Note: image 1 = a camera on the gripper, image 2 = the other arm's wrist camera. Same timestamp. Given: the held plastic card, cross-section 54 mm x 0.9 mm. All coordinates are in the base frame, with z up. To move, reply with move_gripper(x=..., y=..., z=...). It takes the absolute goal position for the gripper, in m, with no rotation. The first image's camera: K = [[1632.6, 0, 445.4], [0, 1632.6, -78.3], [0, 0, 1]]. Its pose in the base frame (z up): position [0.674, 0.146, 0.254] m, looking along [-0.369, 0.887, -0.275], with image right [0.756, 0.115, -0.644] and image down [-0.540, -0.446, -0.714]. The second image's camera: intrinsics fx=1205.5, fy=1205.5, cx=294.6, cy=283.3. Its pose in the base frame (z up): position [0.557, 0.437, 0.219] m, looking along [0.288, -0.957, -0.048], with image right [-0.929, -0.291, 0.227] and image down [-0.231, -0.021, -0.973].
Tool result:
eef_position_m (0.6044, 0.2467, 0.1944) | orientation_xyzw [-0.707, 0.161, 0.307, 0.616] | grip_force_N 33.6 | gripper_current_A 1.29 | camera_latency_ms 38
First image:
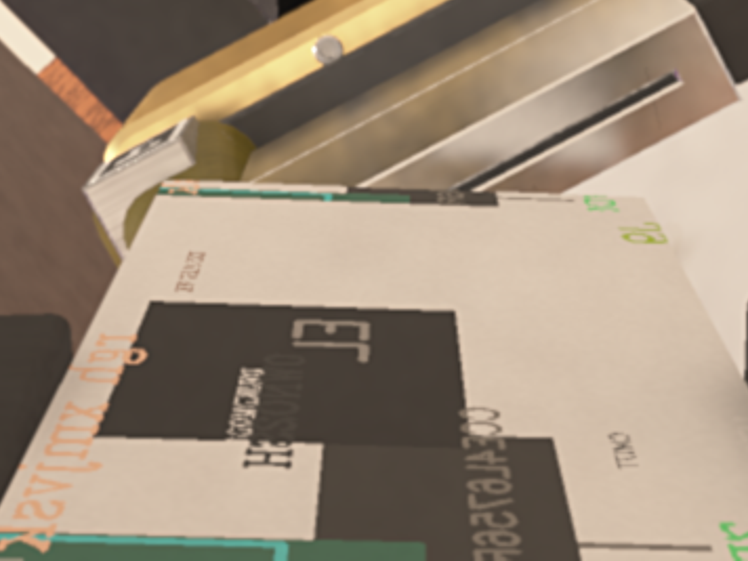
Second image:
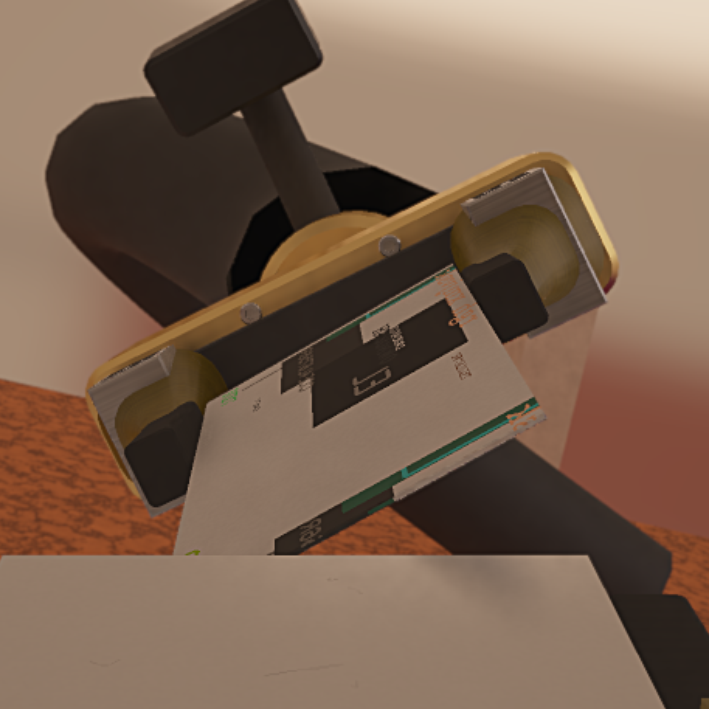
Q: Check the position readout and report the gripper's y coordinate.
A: 0.2467
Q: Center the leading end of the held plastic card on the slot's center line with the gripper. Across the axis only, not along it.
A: move_gripper(x=0.6096, y=0.2472, z=0.1879)
